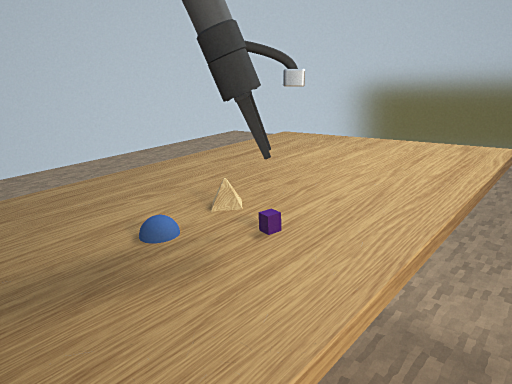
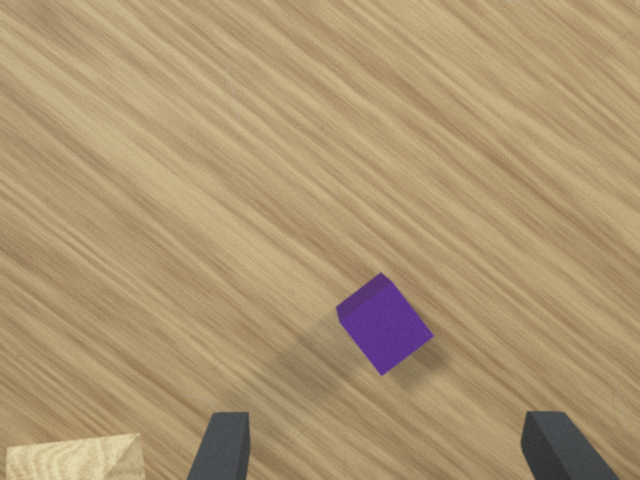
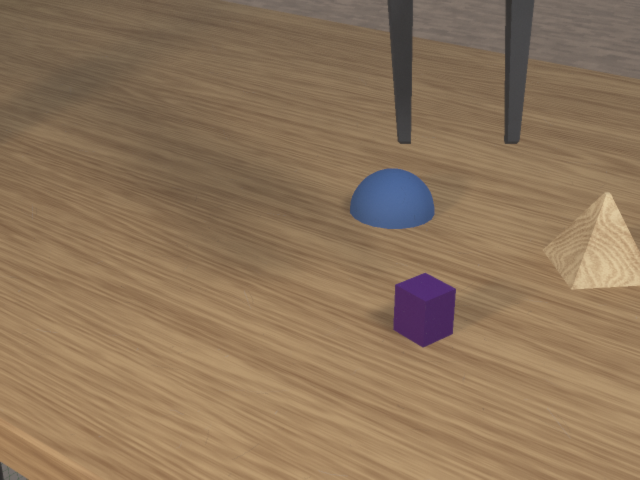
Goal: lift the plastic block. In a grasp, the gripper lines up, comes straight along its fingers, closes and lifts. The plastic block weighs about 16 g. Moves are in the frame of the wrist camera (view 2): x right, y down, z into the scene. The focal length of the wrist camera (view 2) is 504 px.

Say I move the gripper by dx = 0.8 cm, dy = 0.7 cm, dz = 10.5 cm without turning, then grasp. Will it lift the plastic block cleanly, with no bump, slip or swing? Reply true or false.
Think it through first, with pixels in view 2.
Open fingertips: (306, 347) and (435, 347)
Their height above the table: 1.3 cm
Way in: clear.
The fingers overlap it by 1.8 cm from their tips.
They meet a corner or a slope.
That's too steep for friction to hold.
Answer: false

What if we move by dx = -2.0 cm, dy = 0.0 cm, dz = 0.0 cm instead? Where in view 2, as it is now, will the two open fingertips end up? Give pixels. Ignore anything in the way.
(139, 427) and (413, 427)

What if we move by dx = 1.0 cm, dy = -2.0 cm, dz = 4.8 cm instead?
(308, 293) and (489, 293)

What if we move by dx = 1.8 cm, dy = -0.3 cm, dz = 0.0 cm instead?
(347, 412) and (620, 411)

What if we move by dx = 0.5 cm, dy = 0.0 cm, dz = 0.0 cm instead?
(275, 428) and (549, 427)
